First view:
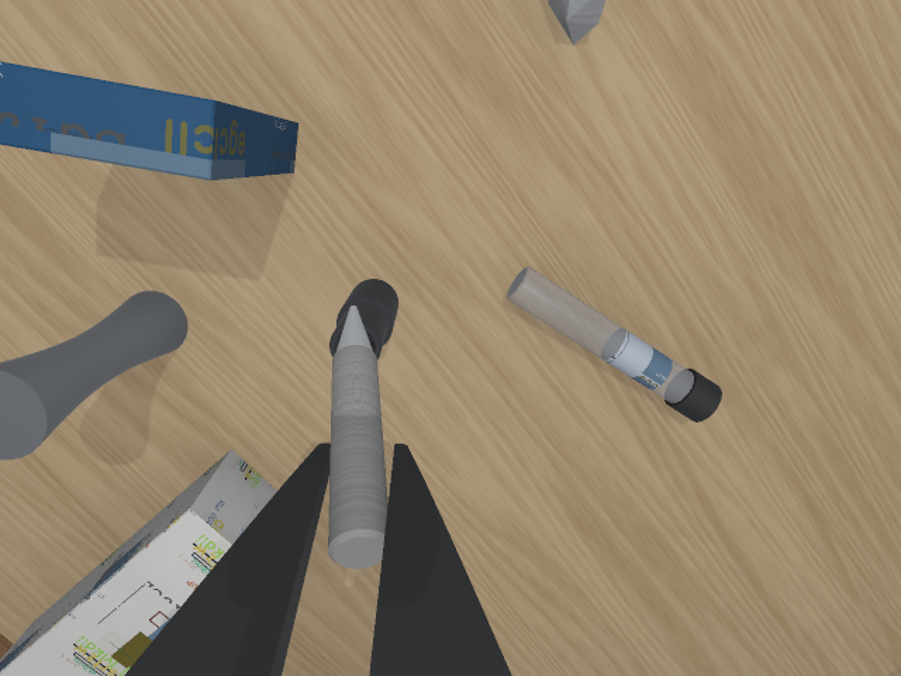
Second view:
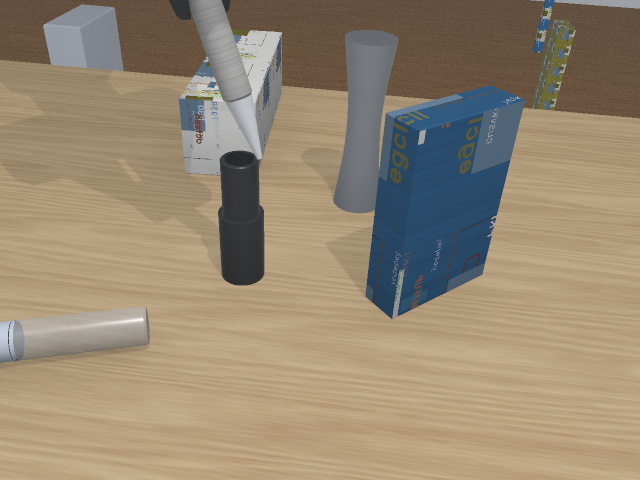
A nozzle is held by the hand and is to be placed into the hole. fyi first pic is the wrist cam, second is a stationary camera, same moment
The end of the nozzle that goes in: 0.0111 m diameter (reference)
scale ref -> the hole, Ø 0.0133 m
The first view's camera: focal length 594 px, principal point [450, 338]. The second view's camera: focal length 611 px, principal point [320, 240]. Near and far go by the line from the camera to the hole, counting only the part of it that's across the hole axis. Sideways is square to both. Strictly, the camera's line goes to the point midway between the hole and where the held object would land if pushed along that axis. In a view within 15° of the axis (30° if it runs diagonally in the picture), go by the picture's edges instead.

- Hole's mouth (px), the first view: [355, 347]
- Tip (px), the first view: [353, 308]
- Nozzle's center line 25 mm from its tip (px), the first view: [354, 357]
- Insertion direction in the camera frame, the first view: [-0.02, -0.29, 0.96]
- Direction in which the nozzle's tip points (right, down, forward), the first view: [-0.14, -0.59, 0.80]
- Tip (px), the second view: [259, 158]
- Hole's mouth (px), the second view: [239, 158]
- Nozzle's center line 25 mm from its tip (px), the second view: [239, 100]
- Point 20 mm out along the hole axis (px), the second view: [237, 115]
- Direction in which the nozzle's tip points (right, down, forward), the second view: [0.28, 0.86, 0.42]
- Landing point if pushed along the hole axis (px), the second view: [259, 171]
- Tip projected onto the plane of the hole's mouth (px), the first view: [355, 303]
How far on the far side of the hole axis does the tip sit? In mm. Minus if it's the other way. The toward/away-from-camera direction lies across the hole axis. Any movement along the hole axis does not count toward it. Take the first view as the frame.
-13.3
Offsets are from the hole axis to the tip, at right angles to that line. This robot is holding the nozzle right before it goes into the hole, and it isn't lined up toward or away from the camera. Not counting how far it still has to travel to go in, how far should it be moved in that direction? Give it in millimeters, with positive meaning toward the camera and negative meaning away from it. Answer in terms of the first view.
-13.3 mm
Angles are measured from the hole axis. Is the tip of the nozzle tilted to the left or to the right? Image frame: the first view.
The tip is tilted to the left.
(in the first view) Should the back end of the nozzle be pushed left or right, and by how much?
Left, 15°
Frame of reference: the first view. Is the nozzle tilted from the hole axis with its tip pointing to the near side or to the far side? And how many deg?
14° to the near side
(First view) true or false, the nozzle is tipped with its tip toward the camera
true
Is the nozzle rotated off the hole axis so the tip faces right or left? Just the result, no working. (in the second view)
Right
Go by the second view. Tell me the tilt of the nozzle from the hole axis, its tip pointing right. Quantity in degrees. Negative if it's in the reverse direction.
18
